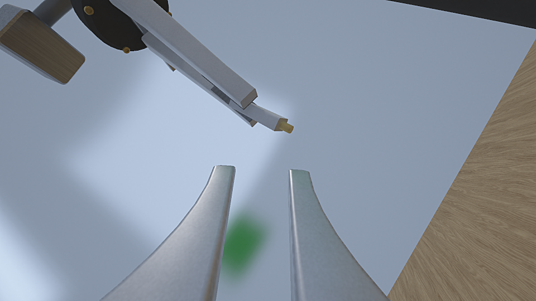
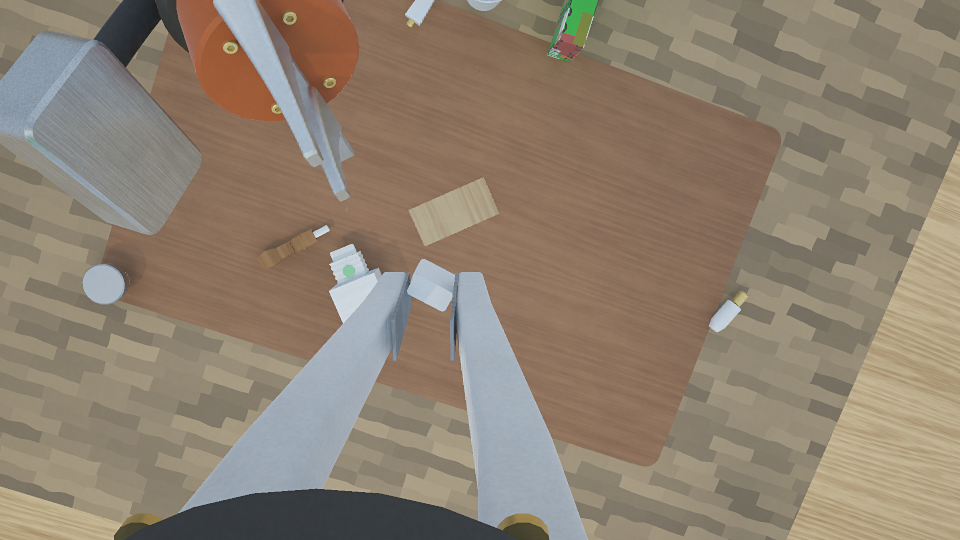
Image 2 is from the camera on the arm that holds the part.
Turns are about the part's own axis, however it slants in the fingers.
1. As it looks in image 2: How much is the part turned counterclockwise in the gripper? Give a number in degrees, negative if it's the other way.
-28
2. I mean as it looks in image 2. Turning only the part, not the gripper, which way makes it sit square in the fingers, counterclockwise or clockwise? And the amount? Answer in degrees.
Counterclockwise, 28 degrees
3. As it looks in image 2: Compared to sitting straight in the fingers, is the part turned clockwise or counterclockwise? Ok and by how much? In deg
Clockwise, 28 degrees
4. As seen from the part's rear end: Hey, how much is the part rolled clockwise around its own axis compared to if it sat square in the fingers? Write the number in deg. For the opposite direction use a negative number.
+28
